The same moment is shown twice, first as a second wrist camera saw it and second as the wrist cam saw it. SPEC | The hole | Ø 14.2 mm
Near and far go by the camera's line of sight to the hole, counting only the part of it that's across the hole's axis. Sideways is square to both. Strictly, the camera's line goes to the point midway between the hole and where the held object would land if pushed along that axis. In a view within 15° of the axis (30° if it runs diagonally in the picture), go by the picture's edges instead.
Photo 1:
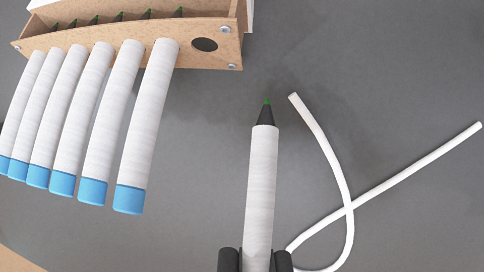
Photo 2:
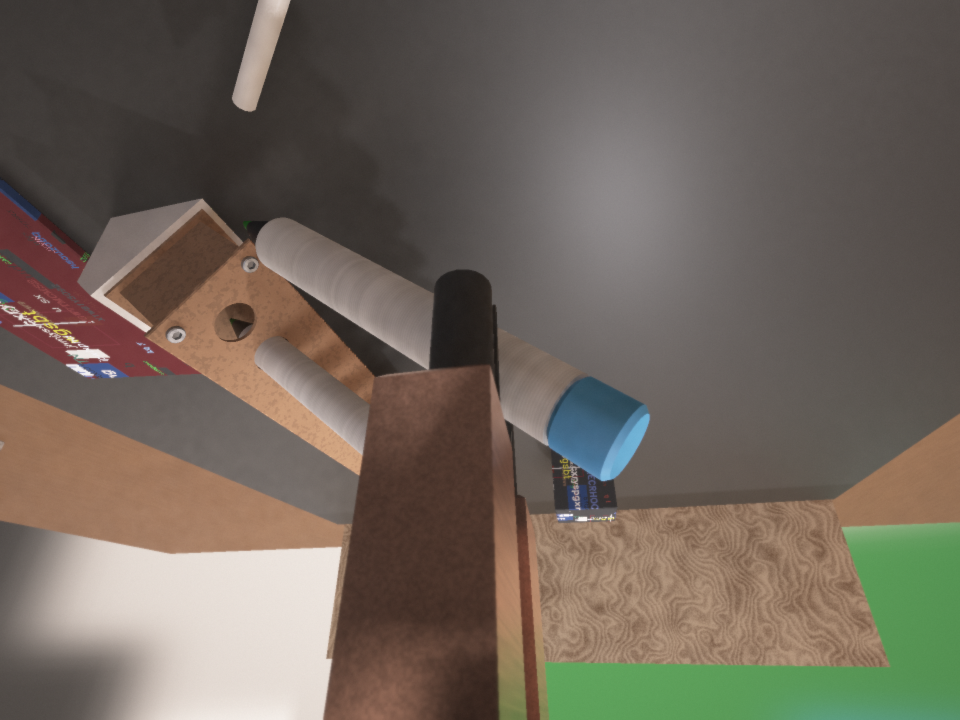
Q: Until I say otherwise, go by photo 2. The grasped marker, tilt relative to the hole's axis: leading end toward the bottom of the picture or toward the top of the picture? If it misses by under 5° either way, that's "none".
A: none
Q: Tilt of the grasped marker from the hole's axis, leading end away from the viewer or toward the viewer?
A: Away
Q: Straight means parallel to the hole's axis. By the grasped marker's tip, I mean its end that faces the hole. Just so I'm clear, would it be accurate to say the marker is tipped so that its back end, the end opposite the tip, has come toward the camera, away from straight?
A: Yes
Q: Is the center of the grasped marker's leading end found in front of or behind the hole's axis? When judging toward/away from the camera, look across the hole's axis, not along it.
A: In front
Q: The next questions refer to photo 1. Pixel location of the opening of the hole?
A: (204, 46)
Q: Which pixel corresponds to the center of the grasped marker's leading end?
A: (267, 98)
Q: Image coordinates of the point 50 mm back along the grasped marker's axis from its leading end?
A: (261, 194)
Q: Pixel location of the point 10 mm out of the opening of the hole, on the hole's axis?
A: (200, 62)
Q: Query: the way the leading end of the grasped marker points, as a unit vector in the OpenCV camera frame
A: [0.09, -0.95, 0.30]
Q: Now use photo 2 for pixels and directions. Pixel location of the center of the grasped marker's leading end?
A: (245, 223)
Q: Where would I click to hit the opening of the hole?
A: (236, 322)
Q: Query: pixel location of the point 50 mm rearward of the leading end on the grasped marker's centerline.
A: (363, 291)
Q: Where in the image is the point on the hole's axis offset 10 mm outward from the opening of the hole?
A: (252, 335)
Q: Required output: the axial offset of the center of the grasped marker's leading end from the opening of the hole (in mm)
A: 16.4 mm
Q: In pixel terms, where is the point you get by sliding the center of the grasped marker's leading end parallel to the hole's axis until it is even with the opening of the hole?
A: (214, 204)
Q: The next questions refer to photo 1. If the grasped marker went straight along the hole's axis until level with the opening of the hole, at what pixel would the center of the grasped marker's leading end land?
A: (269, 72)
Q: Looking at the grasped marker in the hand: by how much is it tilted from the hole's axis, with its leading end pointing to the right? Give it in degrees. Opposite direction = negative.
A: -2
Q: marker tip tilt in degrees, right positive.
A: -2
